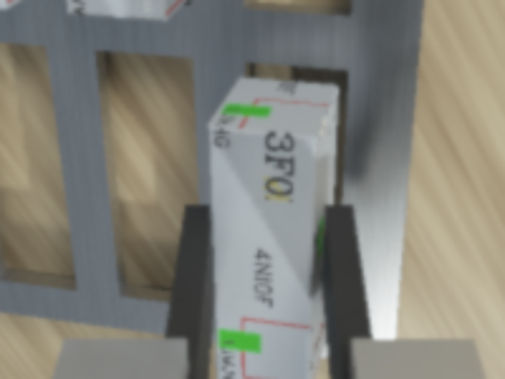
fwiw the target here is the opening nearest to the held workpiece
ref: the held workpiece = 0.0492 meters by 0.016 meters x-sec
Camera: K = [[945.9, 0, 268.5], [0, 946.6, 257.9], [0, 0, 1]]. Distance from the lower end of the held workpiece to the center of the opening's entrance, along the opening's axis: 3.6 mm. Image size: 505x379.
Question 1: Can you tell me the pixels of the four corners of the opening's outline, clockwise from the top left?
(244, 61), (348, 70), (336, 324), (247, 313)

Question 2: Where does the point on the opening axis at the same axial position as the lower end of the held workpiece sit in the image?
(289, 212)

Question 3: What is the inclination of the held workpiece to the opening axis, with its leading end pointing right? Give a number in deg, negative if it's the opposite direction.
0

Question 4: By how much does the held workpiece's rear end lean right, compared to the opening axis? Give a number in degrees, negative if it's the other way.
0

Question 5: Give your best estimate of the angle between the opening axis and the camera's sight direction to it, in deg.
31

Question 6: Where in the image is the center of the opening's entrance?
(293, 202)

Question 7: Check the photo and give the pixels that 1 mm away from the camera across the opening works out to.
4.9

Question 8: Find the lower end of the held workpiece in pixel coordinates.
(287, 214)

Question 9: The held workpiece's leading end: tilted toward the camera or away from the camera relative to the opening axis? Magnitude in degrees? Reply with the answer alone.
0°

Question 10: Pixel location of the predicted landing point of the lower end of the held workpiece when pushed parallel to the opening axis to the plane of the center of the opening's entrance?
(291, 204)

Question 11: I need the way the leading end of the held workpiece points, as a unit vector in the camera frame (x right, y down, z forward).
[0.22, -0.52, 0.83]

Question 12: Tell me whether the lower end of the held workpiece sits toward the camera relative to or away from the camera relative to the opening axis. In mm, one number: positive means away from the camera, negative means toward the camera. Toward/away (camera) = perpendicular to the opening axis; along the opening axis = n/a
+0.6

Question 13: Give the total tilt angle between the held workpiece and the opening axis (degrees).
0
